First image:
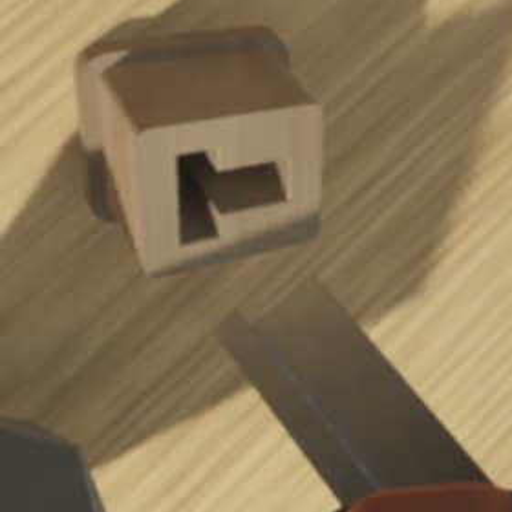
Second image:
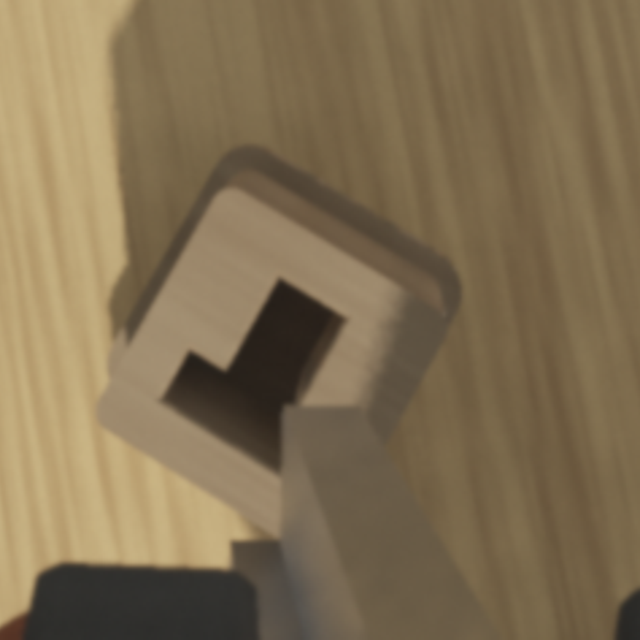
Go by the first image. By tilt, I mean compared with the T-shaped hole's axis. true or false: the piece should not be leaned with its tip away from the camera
false
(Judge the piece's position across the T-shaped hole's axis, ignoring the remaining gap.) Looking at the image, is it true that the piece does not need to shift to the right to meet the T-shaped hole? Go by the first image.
No
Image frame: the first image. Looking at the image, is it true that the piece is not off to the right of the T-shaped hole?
Yes
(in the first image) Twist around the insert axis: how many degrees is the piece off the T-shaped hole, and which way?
29°, counterclockwise
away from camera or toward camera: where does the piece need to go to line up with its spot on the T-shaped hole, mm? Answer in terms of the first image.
toward camera, 5 mm
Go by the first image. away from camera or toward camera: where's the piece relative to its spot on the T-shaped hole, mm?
away from camera, 5 mm
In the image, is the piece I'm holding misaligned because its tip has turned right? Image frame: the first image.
No
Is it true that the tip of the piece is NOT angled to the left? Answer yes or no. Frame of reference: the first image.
no
